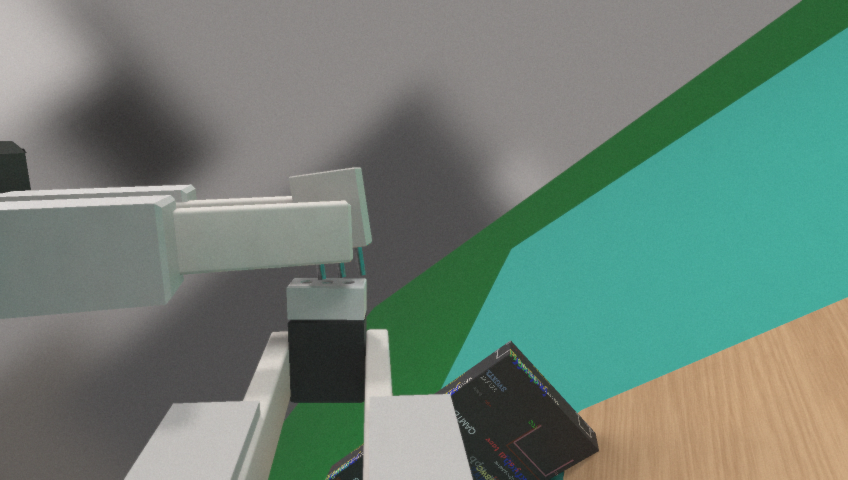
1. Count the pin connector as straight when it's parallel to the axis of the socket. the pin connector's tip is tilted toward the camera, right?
yes
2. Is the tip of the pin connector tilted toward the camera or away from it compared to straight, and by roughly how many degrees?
Toward the camera, 5°
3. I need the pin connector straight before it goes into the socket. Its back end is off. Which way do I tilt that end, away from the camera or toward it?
Toward the camera.
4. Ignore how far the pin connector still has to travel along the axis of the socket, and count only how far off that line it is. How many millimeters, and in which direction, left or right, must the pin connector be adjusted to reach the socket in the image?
3.4 mm, left
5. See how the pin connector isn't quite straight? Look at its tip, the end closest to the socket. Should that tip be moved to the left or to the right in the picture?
Left
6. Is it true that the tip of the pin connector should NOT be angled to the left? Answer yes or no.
no
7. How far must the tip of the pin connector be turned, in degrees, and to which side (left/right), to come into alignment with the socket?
8 degrees, left
